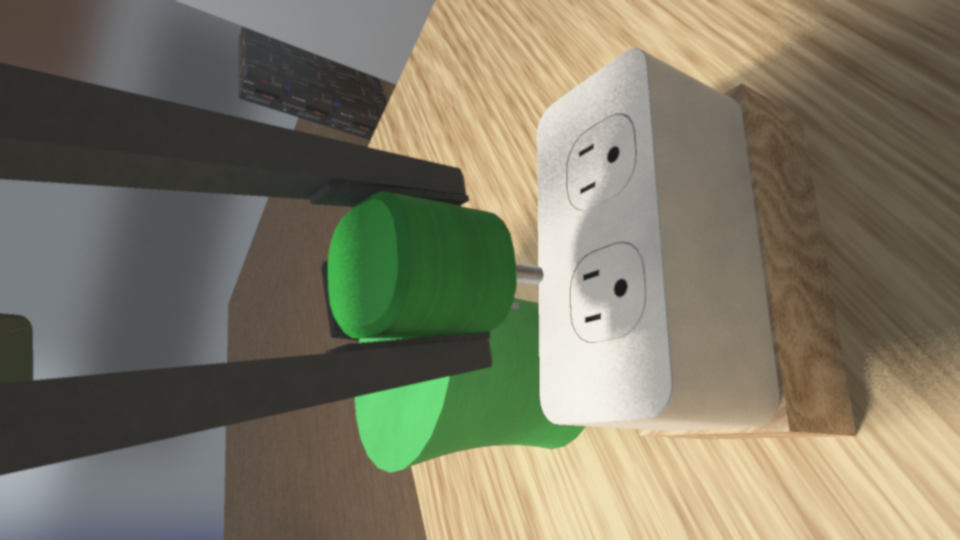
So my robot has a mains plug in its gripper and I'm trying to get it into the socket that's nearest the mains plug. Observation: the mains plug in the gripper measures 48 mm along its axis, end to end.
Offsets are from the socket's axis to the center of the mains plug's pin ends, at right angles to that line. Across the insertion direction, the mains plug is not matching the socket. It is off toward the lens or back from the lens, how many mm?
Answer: Back from the lens, 4.3 mm.

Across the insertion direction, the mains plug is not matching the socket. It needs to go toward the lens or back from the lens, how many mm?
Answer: Toward the lens, 4.3 mm.

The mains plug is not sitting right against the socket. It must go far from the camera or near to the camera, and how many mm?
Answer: Near to the camera, by 4.3 mm.

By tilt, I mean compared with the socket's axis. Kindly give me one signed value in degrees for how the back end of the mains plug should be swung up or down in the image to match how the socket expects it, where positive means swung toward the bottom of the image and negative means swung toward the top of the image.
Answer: -4.9°

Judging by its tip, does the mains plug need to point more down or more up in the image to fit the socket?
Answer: down

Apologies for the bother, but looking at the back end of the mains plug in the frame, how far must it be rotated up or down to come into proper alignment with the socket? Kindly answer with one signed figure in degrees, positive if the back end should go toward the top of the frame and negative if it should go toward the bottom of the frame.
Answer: +4.9°

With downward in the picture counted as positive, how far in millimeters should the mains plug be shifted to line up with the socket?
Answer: -1.6 mm

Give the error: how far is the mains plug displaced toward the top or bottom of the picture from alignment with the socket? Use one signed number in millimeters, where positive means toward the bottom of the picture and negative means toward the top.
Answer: +1.6 mm

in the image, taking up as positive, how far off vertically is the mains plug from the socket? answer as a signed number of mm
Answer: -1.6 mm

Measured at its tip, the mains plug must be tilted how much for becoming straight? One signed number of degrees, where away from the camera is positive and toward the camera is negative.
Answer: -9.2°

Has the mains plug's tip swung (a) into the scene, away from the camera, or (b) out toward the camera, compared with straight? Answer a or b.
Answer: a
